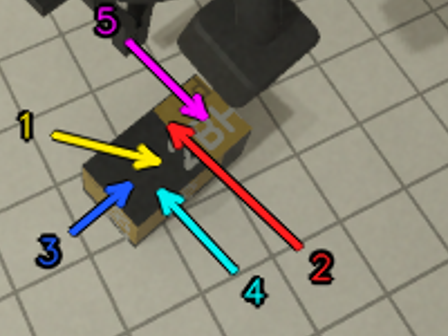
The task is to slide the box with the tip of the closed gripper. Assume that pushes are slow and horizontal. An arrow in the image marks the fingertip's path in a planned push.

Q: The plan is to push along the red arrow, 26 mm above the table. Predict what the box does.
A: It slides, and turns counterclockwise by about 25° (seen from above).
